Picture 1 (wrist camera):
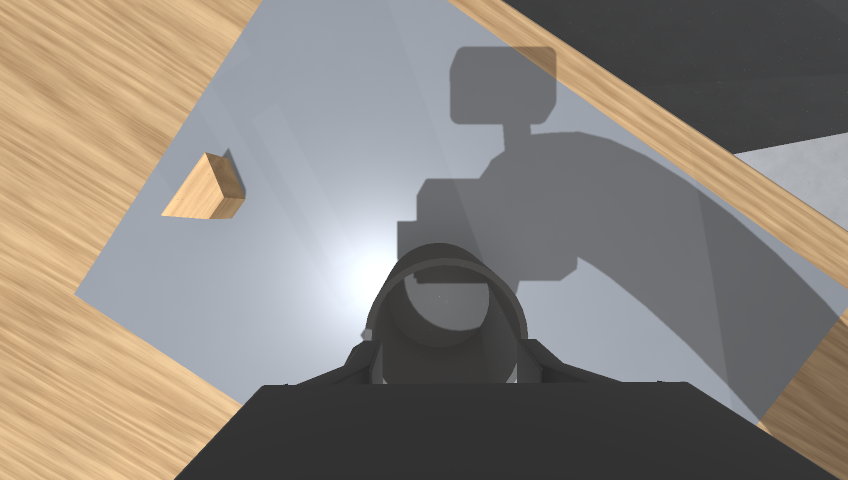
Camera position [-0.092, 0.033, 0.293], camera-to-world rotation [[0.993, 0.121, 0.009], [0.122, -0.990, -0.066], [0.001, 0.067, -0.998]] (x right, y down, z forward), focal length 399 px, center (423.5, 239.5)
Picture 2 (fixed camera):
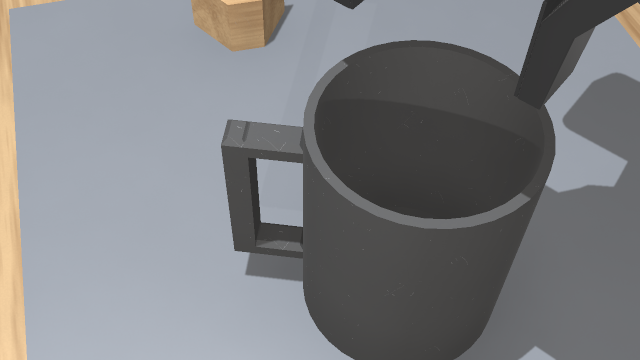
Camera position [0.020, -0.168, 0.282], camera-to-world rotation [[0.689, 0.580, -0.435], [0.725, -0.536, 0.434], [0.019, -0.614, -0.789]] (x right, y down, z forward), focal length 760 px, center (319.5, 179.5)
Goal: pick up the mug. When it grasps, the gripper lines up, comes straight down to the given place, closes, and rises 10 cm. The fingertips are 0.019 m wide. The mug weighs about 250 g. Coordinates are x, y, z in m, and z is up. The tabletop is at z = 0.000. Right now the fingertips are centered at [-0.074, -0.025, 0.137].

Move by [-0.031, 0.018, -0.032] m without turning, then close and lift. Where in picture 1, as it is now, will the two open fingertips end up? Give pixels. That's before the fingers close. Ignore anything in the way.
[330, 294] and [443, 293]

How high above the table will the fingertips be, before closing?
0.105 m

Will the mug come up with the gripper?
No.
